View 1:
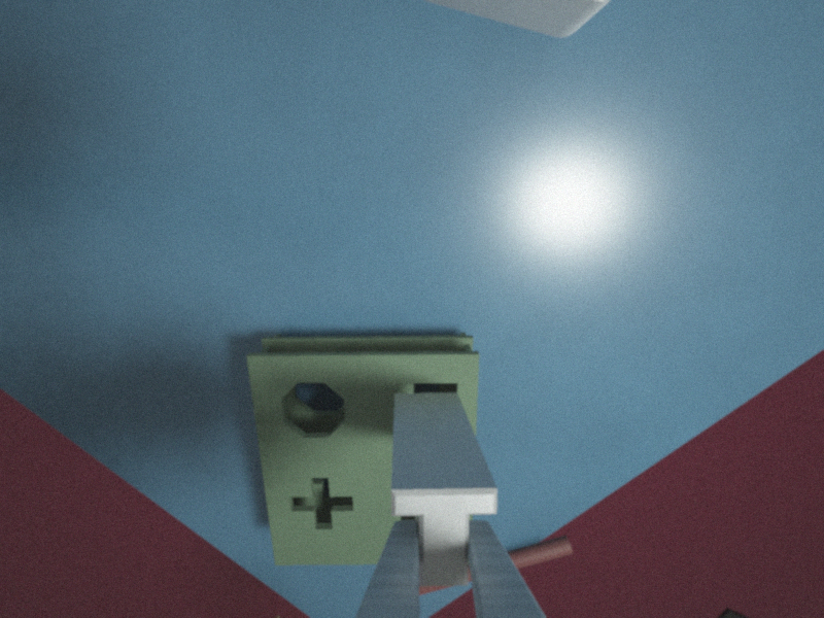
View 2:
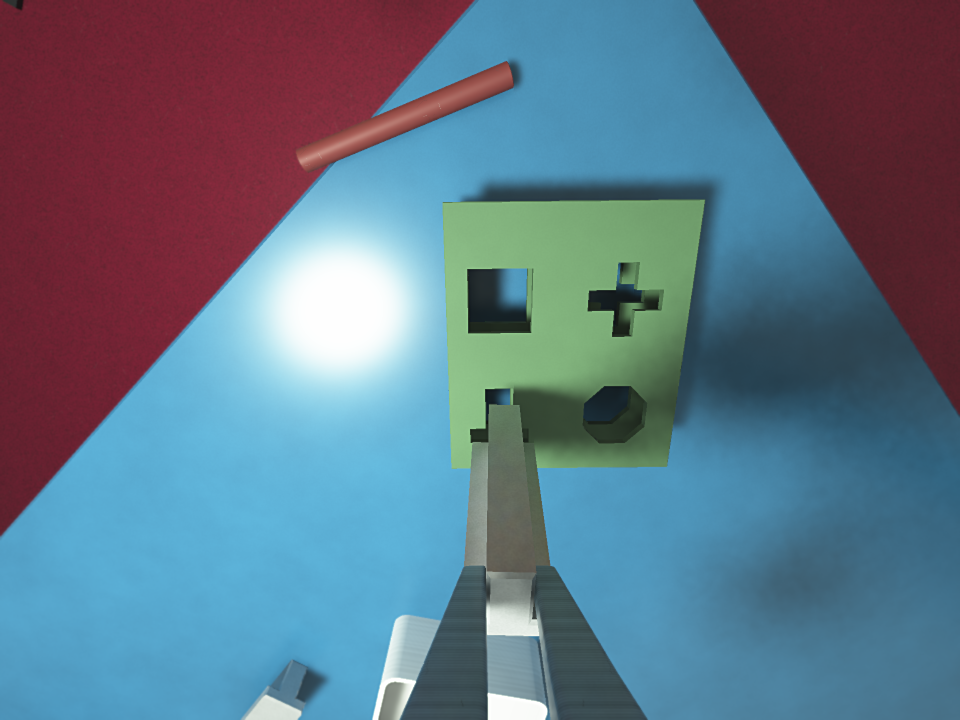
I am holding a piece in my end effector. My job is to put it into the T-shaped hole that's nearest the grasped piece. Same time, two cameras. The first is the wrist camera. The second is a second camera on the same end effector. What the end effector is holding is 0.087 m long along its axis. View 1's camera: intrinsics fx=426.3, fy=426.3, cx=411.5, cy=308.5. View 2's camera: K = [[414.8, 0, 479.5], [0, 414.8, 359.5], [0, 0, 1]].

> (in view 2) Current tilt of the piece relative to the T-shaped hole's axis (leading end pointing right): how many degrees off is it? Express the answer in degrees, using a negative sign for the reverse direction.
3
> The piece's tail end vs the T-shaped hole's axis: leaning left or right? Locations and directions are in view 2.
Left
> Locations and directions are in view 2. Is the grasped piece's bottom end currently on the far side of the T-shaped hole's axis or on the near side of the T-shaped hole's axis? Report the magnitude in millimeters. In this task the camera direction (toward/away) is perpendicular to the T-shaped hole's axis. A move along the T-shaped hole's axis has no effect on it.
Far side, 1 mm
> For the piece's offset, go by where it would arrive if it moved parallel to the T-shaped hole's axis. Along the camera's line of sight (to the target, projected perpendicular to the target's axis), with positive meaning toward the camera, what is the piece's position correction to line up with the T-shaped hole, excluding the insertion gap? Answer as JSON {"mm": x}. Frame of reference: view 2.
{"mm": 1}
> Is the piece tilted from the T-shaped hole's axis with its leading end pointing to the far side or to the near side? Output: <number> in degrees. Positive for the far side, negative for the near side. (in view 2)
-10
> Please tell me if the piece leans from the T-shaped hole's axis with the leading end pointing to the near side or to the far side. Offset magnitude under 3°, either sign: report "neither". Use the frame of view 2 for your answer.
Near side
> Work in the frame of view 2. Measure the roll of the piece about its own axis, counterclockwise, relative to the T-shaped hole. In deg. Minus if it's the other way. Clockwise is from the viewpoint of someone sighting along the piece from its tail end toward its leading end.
-1
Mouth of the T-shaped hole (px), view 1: [427, 409]
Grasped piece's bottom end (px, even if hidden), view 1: [425, 422]
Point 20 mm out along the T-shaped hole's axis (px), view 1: [429, 432]
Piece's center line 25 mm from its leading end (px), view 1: [429, 444]
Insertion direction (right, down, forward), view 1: [0.00, -0.30, 0.95]
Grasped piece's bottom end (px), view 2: [503, 429]
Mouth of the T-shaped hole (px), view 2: [499, 416]
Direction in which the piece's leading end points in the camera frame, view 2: [0.03, -0.46, 0.89]
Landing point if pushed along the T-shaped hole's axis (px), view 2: [502, 417]
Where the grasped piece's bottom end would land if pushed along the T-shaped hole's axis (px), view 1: [425, 408]
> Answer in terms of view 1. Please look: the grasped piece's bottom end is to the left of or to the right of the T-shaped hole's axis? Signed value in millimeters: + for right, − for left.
-1
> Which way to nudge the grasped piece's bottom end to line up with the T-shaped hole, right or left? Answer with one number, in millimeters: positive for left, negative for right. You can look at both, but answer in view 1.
-1
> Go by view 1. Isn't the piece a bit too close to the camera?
Yes
